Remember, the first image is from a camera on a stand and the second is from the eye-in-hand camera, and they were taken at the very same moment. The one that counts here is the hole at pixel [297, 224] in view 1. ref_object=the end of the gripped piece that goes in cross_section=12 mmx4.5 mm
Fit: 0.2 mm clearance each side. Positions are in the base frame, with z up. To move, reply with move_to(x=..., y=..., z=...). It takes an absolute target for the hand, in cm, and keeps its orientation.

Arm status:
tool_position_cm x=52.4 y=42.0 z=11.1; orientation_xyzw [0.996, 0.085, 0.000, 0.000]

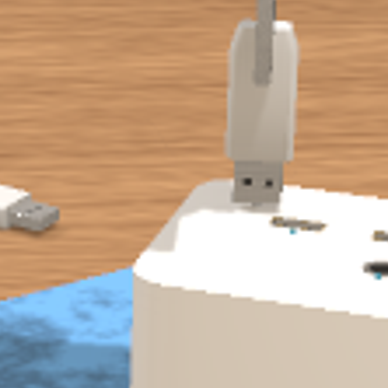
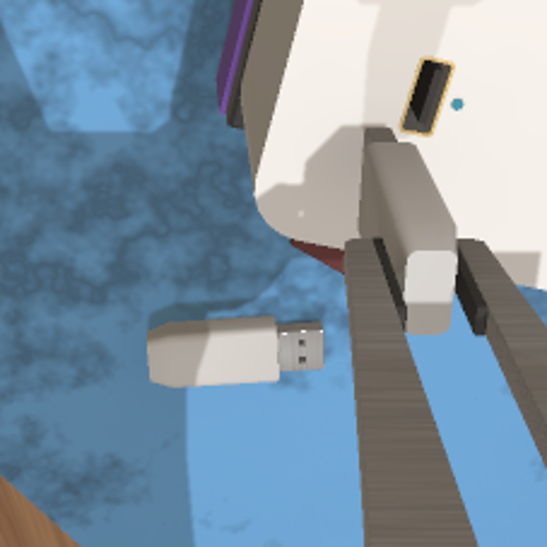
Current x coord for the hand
52.4 cm
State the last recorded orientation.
[0.996, 0.085, 0.000, 0.000]
